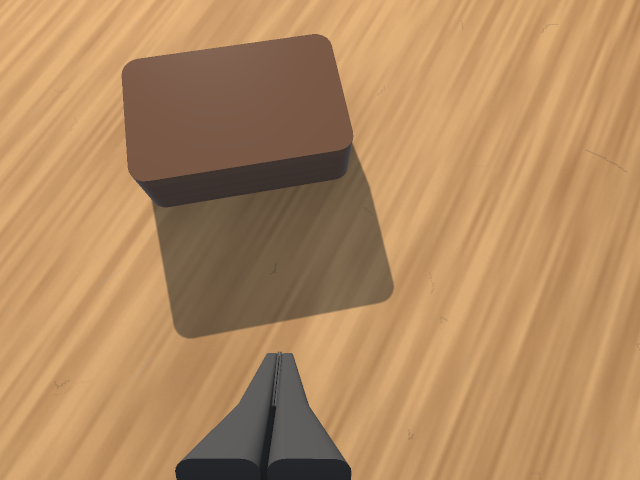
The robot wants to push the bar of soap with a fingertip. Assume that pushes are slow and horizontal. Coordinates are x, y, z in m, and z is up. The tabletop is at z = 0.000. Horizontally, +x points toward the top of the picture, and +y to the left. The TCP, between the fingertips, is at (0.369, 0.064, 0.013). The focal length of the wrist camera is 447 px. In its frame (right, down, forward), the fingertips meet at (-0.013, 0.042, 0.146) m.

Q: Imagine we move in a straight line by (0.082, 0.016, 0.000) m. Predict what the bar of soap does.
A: It slides along with almost no turn.
